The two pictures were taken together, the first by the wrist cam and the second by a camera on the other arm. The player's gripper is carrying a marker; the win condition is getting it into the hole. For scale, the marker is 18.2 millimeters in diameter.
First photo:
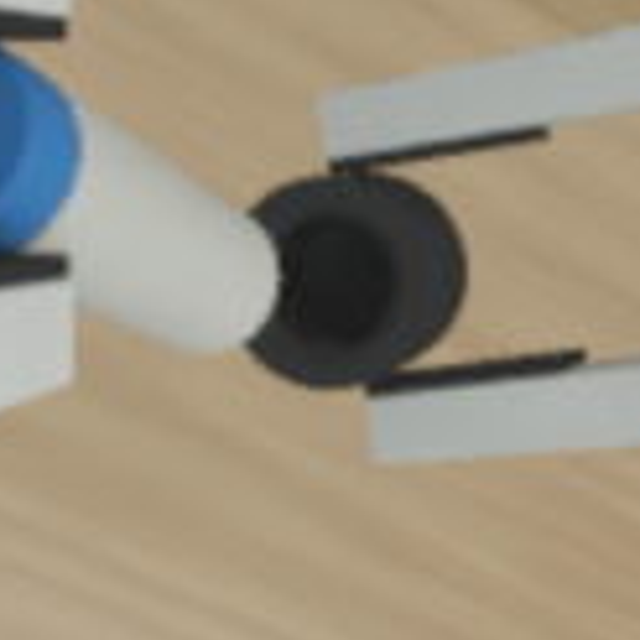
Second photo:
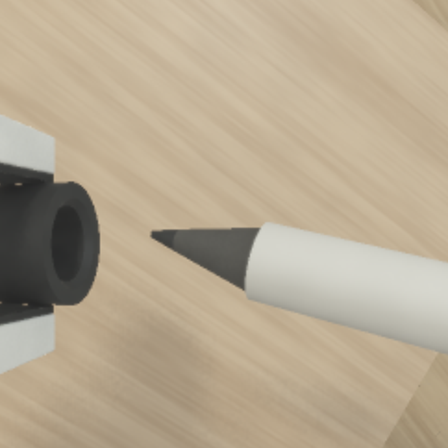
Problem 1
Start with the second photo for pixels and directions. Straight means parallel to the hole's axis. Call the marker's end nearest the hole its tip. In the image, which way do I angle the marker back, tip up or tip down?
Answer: Tip down
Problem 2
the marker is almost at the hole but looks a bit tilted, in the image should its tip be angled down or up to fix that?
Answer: its tip should be angled down.
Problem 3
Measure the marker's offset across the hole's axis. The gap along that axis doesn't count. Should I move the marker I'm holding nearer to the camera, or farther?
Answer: I should move it nearer.
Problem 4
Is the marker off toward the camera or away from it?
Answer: away
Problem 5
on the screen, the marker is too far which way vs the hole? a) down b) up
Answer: b
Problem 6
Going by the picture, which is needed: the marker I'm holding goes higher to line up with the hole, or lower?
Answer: lower
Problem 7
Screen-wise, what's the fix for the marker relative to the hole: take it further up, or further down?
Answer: Take it further down on the screen.
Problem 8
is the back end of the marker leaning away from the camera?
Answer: no
